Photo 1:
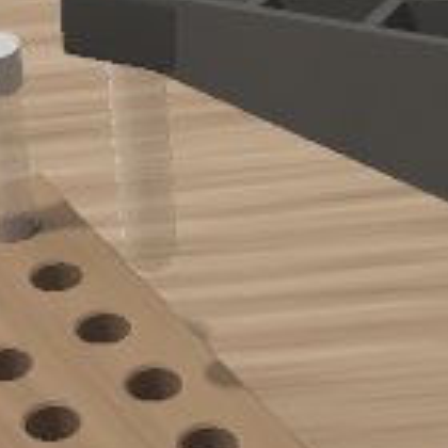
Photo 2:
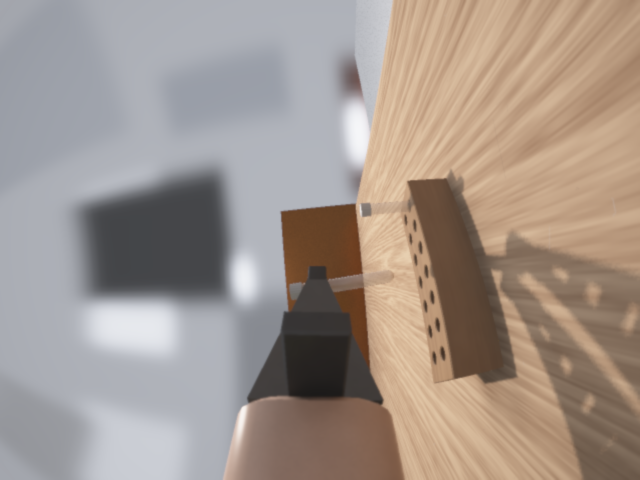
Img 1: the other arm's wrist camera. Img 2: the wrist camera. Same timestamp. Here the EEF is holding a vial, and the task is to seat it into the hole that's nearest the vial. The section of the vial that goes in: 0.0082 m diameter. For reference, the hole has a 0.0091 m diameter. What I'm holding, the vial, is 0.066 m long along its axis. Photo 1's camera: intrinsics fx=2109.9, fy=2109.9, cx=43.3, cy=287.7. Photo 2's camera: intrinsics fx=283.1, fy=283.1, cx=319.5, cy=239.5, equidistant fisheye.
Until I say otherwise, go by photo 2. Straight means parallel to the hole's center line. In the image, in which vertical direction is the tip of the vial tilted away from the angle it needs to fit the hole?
Up

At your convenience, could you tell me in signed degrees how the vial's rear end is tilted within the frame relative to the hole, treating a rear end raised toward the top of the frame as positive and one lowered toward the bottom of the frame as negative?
-4°

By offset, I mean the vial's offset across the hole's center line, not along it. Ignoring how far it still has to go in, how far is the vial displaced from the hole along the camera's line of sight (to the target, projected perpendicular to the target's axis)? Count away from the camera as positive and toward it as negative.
-1.3 mm
